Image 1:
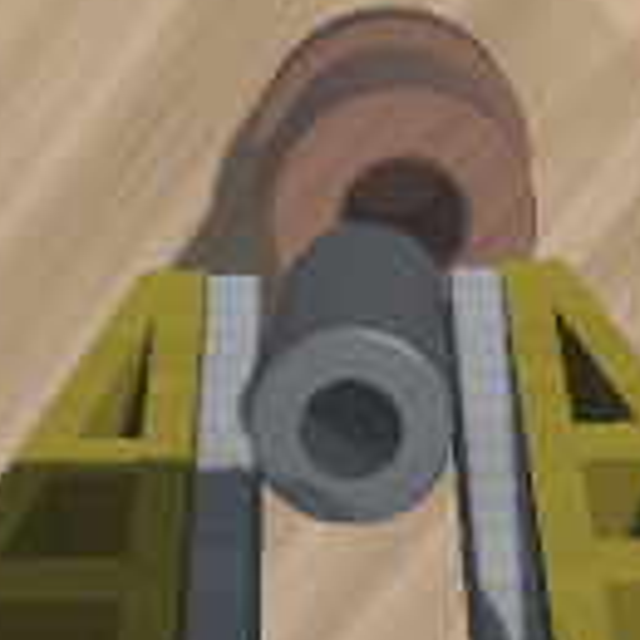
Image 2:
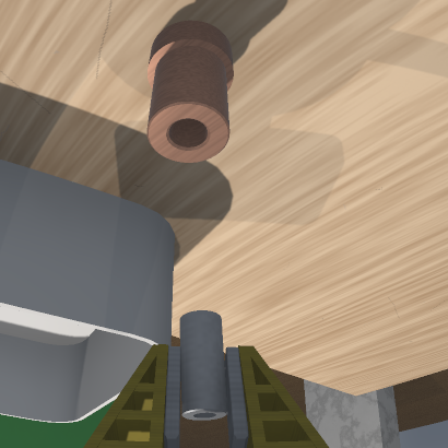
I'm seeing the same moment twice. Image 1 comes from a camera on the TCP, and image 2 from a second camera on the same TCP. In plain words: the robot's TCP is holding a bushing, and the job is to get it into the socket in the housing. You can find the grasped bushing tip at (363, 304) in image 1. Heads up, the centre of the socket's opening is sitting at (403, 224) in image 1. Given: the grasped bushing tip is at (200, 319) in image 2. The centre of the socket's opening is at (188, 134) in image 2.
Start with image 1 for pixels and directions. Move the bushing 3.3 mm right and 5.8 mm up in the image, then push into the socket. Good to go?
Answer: No. That move goes the wrong way. Swing the bushing's back end 2 degrees right, pivoting on its tip. Shift the bushing 3.3 mm right and 5.8 mm down in the image. Then push it straight in.
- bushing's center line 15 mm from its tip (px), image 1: (353, 405)
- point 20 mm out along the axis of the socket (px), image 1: (414, 297)
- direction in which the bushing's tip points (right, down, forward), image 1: [0.02, -0.20, 0.98]
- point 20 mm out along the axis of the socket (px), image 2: (186, 200)
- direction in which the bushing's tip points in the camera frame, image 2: [-0.05, -0.91, 0.42]
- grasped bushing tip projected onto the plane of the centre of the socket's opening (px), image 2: (201, 153)
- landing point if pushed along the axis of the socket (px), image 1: (355, 141)
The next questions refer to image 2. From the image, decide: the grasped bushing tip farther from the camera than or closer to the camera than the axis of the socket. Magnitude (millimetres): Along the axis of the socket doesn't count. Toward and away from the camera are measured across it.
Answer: farther, 5.9 mm
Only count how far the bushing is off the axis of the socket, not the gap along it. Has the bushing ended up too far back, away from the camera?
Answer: Yes
